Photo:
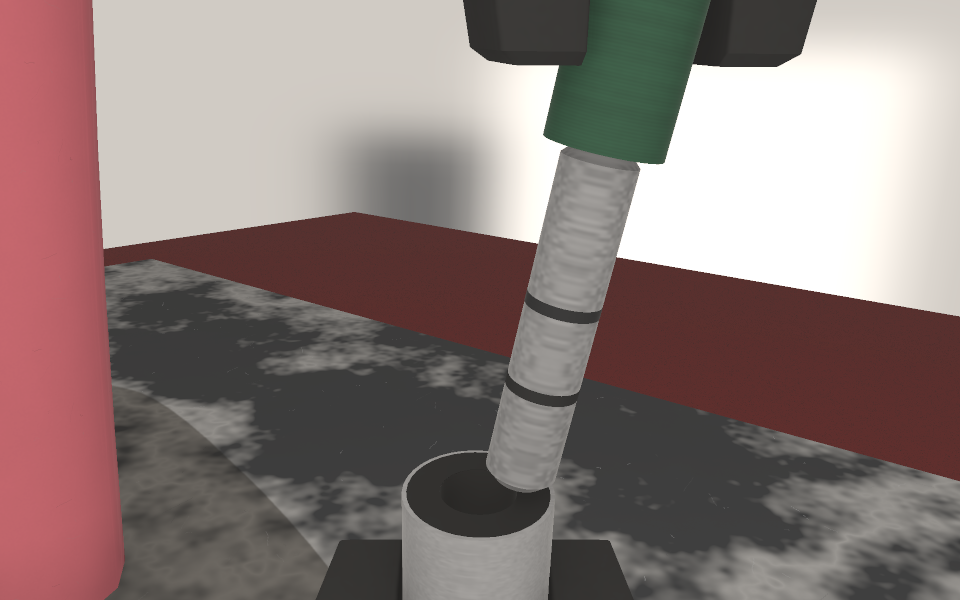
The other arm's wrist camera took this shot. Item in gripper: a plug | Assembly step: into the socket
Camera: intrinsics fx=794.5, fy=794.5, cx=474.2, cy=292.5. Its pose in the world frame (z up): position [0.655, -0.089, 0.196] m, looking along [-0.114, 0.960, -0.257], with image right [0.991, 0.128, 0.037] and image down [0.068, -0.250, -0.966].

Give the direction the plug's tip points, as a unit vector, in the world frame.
[-0.17, 0.05, -0.98]

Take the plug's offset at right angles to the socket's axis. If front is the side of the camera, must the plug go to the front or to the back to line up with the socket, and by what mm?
To the front, 0.8 mm.

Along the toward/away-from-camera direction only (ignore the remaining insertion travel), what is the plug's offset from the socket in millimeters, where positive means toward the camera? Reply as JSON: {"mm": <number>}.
{"mm": -0.8}

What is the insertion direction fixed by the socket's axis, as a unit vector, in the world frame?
[0.00, 0.10, -0.99]

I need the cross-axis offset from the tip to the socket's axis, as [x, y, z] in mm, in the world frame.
[-3.4, -1.1, -0.1]

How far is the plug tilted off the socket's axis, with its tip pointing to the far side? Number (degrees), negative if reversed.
-2

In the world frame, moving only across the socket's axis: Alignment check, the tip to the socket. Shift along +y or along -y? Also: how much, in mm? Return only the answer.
-y, 1.1 mm

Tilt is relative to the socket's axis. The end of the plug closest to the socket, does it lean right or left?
It leans left.

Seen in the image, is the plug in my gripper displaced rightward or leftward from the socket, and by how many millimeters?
Rightward, 3.5 mm

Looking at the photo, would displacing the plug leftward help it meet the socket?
Yes
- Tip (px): (518, 478)
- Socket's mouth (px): (478, 491)
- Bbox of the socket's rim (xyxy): [439, 469, 517, 515]
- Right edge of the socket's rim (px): (517, 493)
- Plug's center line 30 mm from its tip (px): (603, 147)
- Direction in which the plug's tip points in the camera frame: [-0.20, 0.93, 0.32]
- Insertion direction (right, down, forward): [-0.03, 0.94, 0.35]
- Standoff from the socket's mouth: 1.1 mm
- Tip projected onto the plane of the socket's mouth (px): (517, 488)
